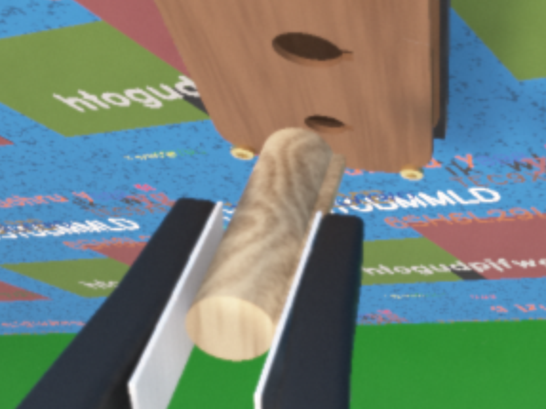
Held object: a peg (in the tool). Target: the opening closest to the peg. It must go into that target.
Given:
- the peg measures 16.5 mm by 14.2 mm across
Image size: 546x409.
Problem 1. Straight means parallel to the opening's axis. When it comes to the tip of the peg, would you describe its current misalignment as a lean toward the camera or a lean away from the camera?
Away

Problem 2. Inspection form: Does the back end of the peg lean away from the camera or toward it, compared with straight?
The back end leans 31° toward the camera.

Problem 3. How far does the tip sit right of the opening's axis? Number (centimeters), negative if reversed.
0.32

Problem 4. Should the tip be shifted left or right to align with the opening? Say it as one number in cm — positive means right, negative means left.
-0.32

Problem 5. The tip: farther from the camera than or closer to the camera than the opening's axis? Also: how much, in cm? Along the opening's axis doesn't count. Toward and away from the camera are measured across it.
Closer, 0.23 cm

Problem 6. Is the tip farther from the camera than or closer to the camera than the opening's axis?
Closer

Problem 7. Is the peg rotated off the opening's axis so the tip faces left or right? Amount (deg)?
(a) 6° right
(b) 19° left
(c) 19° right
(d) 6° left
a

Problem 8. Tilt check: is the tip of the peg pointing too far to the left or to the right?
right
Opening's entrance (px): (307,50)
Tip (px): (298,156)
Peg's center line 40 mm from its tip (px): (244,294)
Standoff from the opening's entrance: 2.54 cm
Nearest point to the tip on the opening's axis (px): (282,157)
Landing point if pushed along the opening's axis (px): (323,49)
